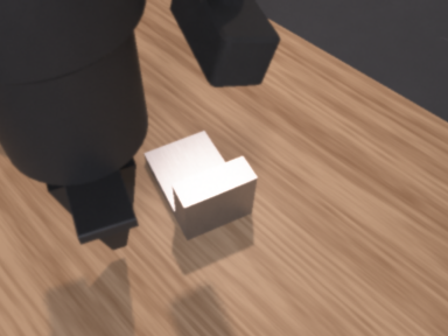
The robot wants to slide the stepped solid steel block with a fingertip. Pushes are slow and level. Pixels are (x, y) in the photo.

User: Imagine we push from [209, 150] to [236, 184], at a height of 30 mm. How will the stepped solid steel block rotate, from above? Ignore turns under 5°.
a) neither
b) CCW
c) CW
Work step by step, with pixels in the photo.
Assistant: In the photo, it goes mostly down.
The center of mass is at [204, 188]. Projected to the push's height, it's at [203, 173].
The push's line passes right of the center of mass.
Pushing down, right of the center of mass, turns it clockwise.
Answer: c
